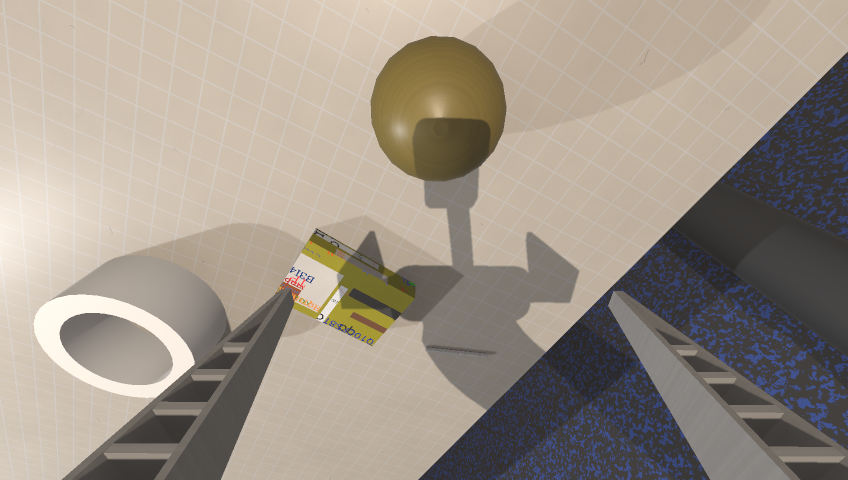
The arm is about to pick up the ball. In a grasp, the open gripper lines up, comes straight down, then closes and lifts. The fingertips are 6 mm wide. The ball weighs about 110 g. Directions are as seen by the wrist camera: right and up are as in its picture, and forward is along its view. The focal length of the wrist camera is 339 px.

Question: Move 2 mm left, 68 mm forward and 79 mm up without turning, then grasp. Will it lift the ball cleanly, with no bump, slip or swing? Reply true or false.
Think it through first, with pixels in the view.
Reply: Open fingertips: (337, 126) and (536, 127)
Their height above the table: 36 mm
Way in: clear.
The fingers overlap it by 34 mm from their tips.
Width at the pads: 69 mm
Once gripped, the pads press on it head-on.
Weight: about 110 g
Center of mass: (437, 113), 7 mm horizontally from the middle of where it's gripped
The pads can hold that.
Answer: true

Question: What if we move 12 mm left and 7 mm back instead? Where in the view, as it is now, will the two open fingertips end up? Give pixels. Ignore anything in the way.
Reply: (243, 300) and (584, 302)

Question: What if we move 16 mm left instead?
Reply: (244, 296) and (563, 298)

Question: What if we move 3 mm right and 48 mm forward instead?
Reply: (337, 279) and (561, 281)

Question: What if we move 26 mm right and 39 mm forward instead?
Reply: (383, 281) and (620, 283)

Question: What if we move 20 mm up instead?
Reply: (293, 234) and (611, 237)

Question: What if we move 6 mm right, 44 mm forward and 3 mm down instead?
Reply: (342, 287) and (571, 288)

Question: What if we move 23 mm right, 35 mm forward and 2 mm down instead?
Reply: (375, 287) and (618, 289)

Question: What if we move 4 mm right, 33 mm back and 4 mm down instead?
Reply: (256, 335) and (706, 338)
